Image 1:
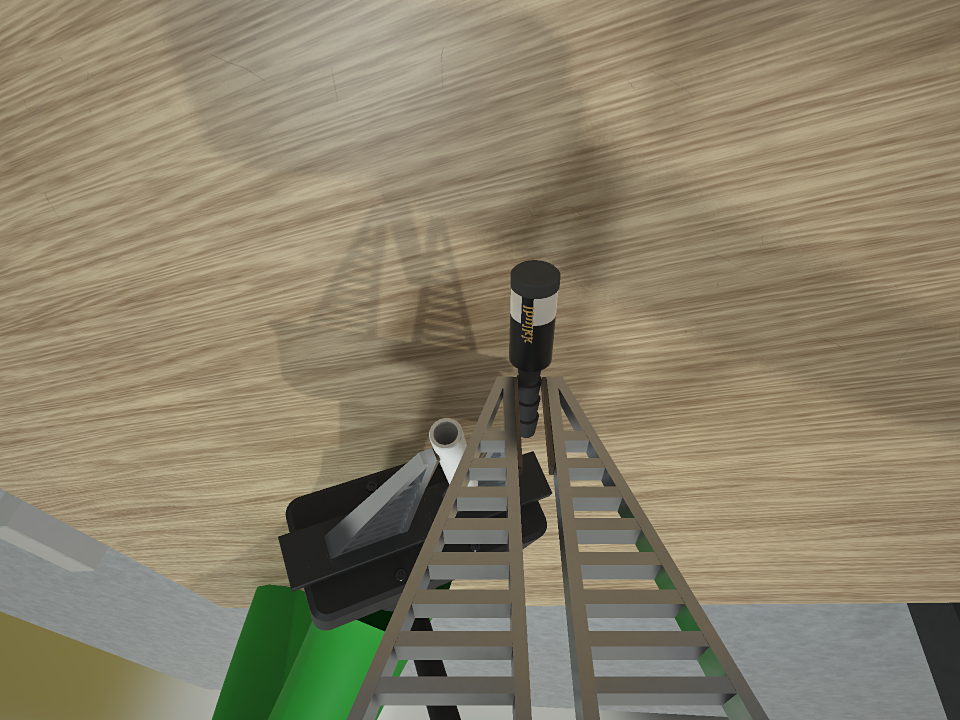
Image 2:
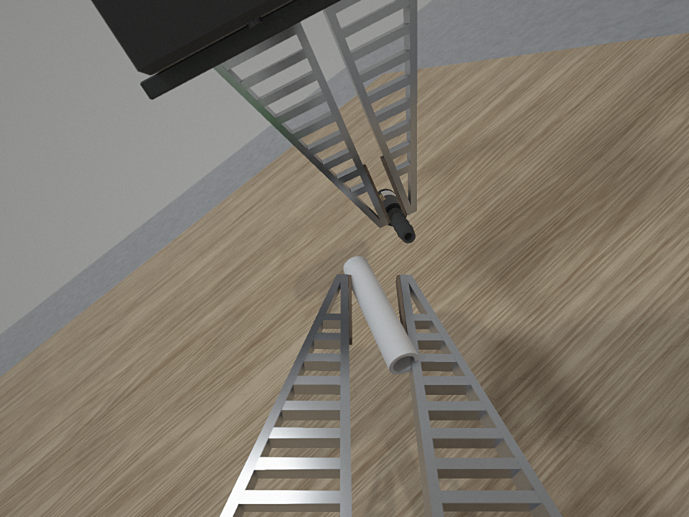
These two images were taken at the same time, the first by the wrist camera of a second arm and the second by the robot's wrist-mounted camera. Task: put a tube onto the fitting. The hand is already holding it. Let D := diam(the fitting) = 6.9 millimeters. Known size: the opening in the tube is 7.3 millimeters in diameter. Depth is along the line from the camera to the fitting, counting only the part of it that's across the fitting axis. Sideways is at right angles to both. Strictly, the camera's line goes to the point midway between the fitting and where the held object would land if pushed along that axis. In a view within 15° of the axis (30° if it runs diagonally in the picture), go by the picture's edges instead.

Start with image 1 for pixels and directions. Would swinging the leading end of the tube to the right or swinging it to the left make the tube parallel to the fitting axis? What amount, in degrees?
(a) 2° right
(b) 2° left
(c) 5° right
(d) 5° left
c

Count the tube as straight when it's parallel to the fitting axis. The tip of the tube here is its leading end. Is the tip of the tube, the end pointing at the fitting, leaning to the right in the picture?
No

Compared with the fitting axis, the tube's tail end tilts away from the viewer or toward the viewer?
away

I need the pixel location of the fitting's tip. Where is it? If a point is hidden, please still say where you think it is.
(525, 431)

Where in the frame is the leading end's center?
(445, 433)

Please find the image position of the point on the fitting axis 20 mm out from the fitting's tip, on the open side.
(523, 474)

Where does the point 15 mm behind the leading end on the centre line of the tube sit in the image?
(452, 451)

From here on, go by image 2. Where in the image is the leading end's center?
(355, 265)

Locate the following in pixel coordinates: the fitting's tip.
(408, 236)

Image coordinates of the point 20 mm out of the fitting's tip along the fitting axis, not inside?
(421, 257)

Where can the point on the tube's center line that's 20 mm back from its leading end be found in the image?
(372, 301)

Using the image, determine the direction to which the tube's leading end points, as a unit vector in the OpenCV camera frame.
[-0.29, -0.61, 0.74]

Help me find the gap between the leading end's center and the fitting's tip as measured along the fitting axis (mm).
1.8

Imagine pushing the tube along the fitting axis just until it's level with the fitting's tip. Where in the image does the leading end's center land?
(354, 264)

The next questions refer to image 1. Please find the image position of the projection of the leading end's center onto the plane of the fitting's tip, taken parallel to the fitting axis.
(445, 429)

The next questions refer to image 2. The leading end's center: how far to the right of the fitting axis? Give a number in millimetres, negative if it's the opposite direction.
-23.4

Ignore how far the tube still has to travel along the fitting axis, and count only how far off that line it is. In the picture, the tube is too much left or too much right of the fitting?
Too much left
